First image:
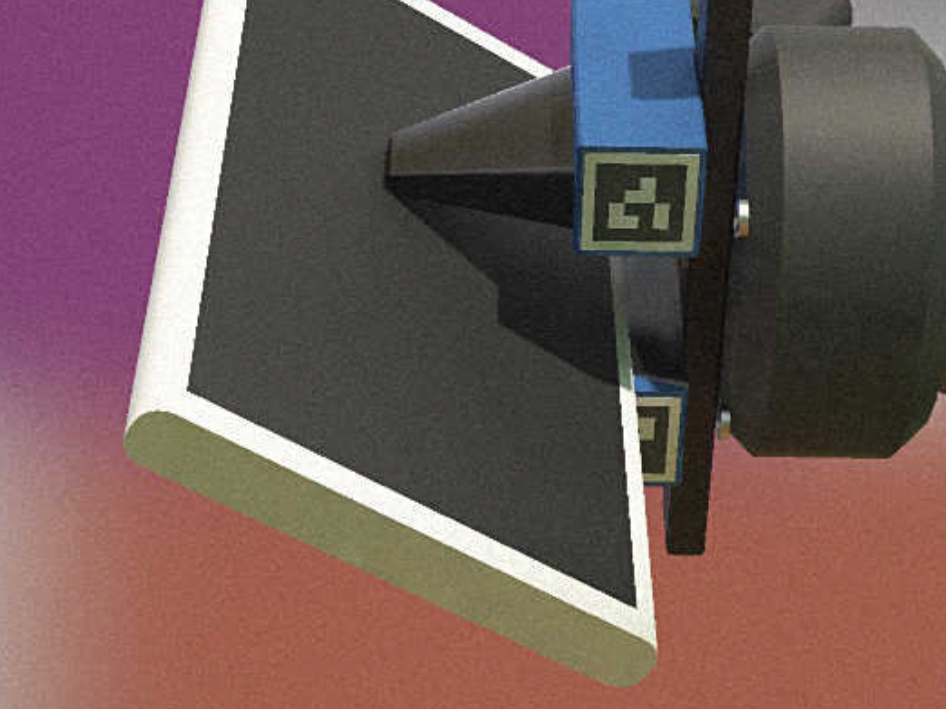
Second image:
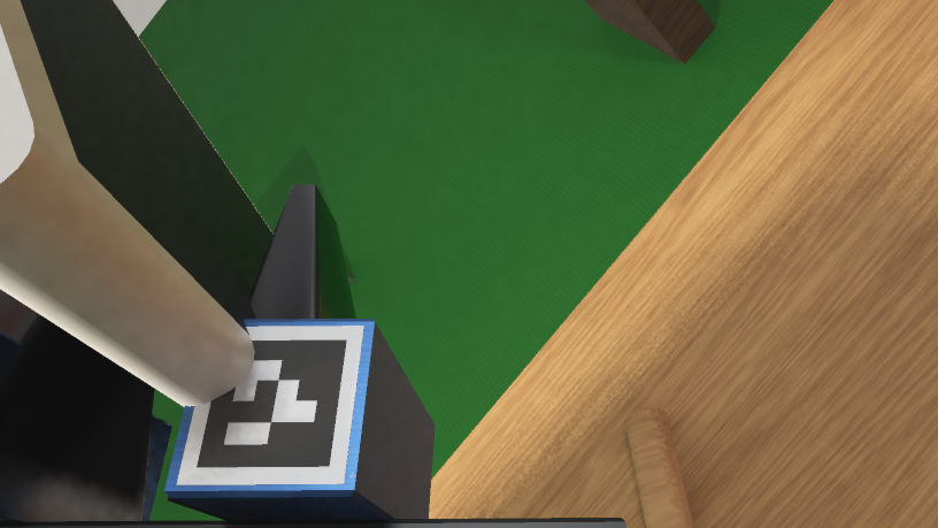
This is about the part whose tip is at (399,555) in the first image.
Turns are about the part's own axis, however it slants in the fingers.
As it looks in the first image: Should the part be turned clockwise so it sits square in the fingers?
No
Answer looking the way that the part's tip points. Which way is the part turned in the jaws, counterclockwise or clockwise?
Counterclockwise
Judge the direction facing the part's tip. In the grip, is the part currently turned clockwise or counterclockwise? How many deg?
Clockwise, 32°
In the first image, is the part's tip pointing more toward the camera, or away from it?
Toward
